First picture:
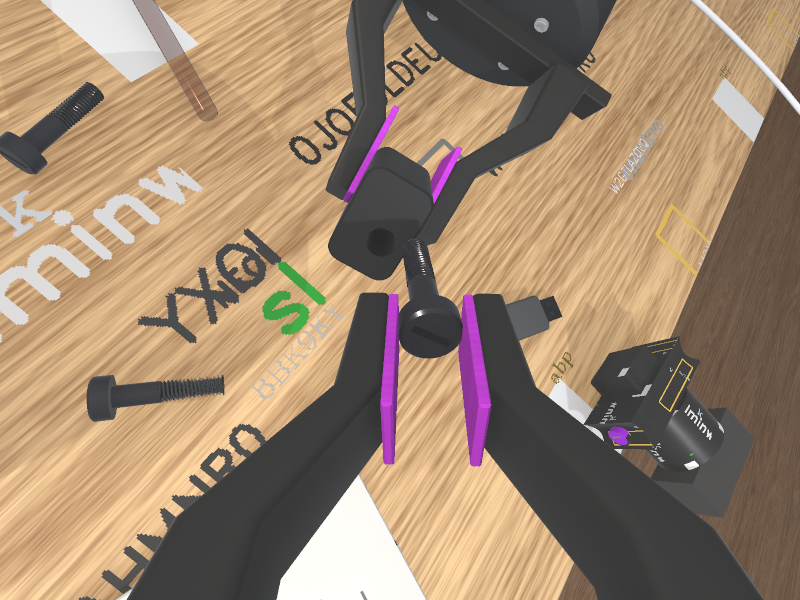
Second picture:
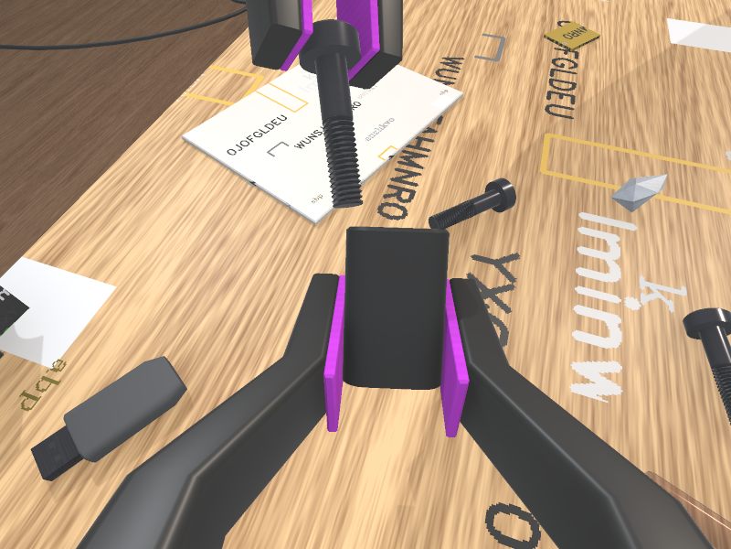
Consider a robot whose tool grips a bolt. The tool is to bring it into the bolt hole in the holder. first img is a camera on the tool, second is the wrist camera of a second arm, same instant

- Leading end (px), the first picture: (414, 249)
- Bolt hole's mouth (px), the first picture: (381, 242)
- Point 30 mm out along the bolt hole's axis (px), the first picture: (373, 282)
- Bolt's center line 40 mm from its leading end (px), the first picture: (430, 331)
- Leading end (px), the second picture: (348, 205)
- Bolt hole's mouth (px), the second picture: (384, 227)
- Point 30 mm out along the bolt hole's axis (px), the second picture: (388, 108)
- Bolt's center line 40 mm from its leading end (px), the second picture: (328, 42)
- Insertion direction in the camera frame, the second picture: [-0.03, 0.99, 0.12]
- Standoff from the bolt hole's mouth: 0.5 cm
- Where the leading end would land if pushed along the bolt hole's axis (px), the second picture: (347, 226)
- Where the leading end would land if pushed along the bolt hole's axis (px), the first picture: (414, 243)
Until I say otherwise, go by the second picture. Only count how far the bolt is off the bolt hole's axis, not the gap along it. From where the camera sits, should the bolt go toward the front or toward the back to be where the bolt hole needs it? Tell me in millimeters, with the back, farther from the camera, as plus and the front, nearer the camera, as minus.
+5 mm
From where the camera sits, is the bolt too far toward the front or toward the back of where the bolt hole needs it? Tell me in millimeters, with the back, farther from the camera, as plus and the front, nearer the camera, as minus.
-5 mm
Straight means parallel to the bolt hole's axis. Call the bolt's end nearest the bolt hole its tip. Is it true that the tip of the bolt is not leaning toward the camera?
No
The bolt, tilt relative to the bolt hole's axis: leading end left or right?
Right
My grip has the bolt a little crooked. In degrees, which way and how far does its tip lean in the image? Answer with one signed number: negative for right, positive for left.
-9°
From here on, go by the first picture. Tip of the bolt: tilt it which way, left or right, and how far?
6° to the right
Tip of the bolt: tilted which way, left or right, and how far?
6° to the left
